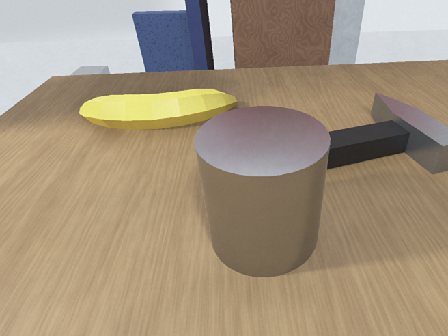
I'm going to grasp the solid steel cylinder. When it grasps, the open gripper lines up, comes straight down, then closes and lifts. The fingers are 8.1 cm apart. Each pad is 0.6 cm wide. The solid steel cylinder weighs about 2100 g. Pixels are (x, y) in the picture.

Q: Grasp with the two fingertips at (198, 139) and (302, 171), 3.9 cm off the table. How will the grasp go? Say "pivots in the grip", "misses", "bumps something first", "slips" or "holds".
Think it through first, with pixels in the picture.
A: Way in: a finger hits the solid steel cylinder at (306, 126).
Answer: bumps something first
